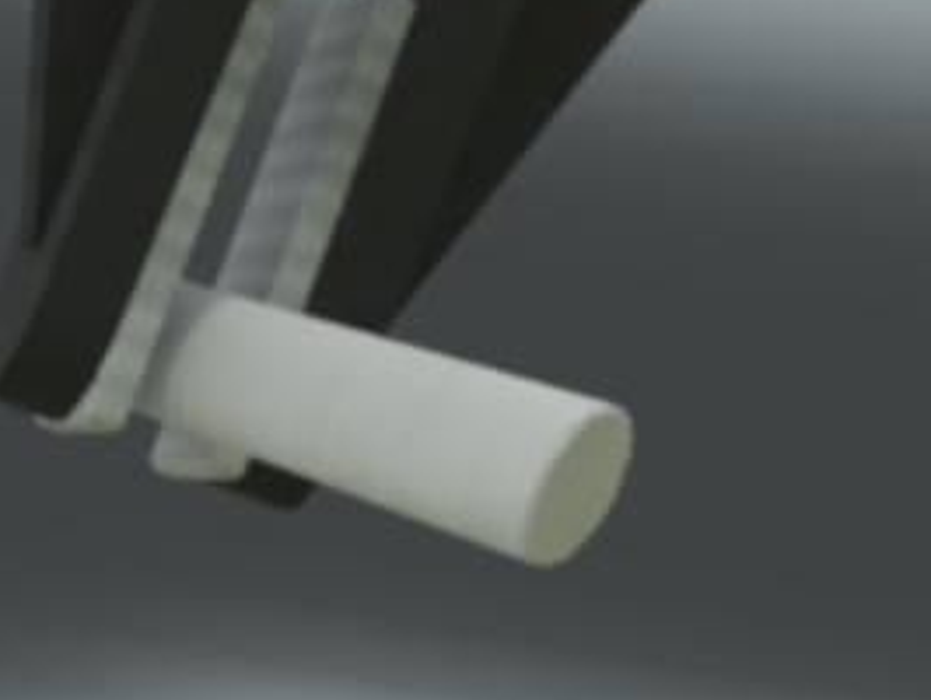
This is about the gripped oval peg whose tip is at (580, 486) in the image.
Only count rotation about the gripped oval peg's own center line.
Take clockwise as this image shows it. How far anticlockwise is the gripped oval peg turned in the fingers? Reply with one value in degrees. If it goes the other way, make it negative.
-9.0
